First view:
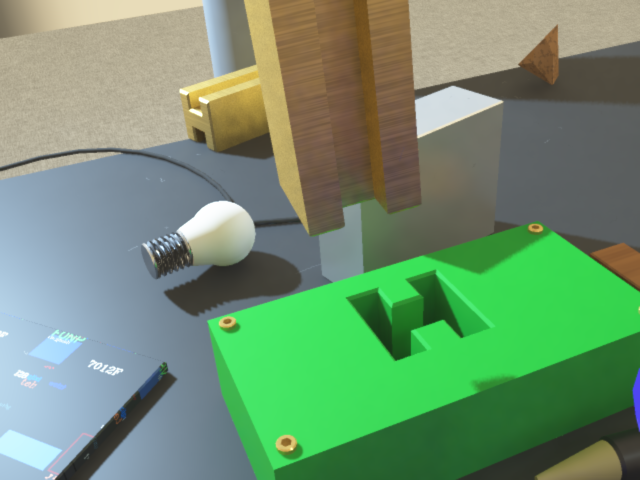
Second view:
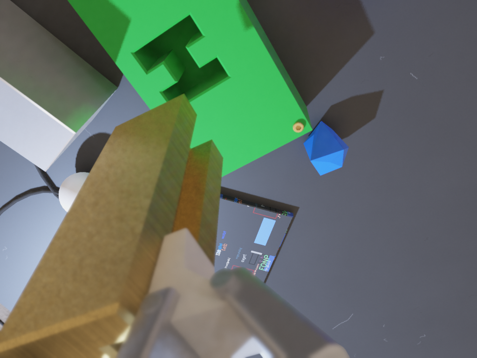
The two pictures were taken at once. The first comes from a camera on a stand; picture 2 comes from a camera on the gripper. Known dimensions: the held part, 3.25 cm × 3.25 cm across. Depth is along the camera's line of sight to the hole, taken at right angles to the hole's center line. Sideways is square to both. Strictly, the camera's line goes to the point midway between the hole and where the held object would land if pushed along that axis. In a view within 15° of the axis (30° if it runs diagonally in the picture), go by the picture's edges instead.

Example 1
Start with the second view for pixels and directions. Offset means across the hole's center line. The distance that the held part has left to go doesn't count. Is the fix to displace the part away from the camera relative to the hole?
No

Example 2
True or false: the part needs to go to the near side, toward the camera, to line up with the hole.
True

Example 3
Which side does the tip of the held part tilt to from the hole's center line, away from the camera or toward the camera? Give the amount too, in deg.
Toward, 2°

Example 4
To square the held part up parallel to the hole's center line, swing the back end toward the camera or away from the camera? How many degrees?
Toward, 2°

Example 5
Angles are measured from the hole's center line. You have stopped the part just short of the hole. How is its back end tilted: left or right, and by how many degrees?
Right, 4°

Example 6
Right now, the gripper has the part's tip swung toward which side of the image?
Left

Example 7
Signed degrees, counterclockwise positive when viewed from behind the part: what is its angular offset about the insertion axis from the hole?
-5

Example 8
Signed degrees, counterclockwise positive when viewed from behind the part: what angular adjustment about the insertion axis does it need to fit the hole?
+5

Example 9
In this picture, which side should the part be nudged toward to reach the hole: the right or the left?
It should be nudged toward the left.

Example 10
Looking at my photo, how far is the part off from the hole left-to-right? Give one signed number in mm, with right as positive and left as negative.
+11.2 mm

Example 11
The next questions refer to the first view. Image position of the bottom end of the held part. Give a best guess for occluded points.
[347, 197]

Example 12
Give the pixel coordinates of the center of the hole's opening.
[417, 311]

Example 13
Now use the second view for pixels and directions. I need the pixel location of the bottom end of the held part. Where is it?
[171, 141]

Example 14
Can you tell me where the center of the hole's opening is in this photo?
[181, 65]

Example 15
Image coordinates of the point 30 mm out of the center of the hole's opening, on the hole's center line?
[169, 84]

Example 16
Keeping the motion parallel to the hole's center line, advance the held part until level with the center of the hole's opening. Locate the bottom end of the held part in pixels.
[186, 105]

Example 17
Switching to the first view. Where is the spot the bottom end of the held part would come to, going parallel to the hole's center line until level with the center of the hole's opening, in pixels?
[353, 311]
